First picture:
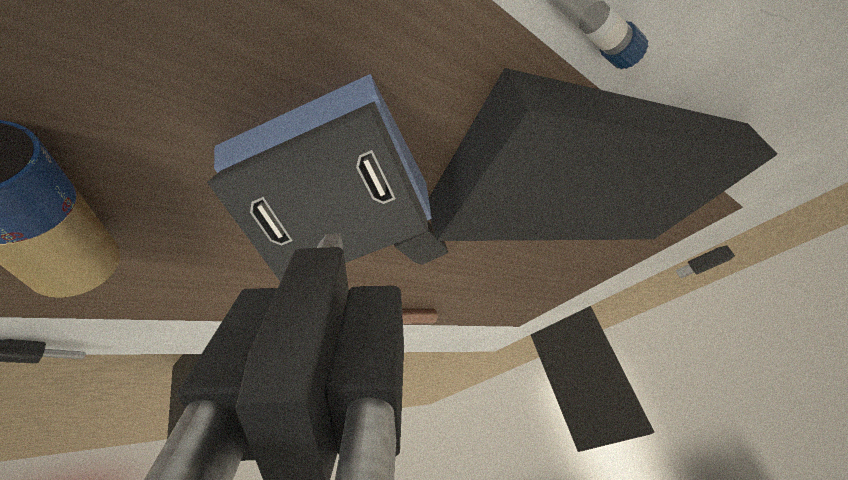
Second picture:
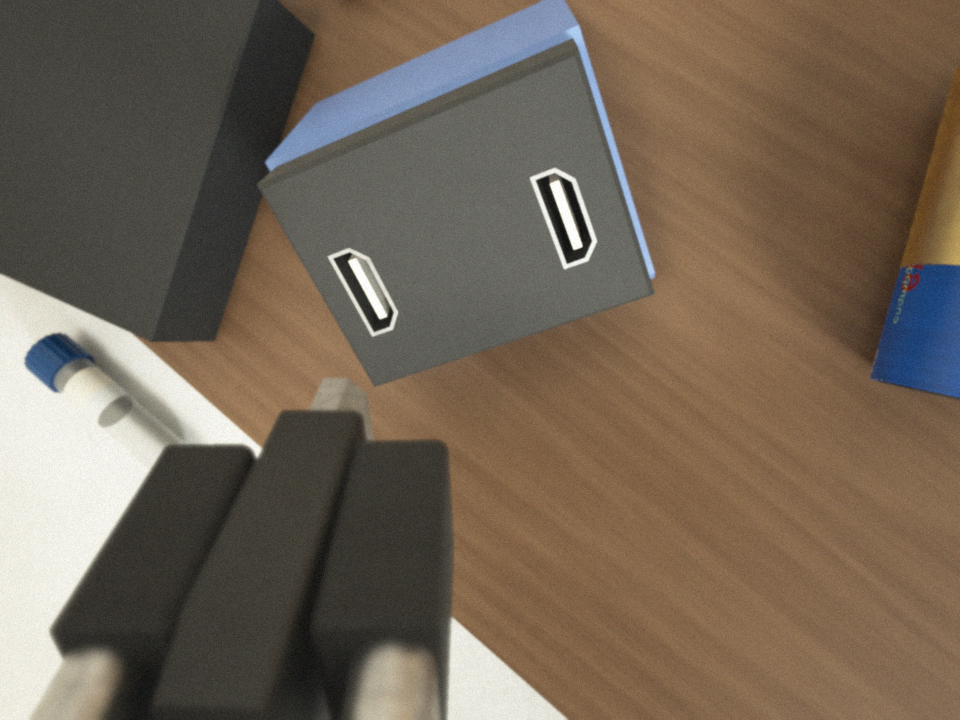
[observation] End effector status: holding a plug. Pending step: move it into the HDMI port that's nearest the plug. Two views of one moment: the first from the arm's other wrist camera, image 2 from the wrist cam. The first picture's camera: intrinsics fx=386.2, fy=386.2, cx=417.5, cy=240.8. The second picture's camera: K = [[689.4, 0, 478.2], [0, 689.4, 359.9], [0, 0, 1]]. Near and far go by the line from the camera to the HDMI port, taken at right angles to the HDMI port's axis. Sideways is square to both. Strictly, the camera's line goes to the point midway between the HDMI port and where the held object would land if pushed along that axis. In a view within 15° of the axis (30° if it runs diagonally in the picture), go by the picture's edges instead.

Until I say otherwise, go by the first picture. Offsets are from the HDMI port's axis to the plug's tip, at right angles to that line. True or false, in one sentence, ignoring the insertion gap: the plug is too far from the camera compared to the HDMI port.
True, it is too far from the camera.
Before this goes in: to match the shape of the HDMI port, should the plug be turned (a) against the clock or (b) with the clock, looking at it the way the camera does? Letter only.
a
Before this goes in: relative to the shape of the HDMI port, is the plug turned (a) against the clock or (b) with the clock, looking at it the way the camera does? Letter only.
b
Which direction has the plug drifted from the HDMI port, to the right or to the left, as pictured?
It has drifted to the left.
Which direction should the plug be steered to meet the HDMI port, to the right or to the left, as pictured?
It should be steered to the right.
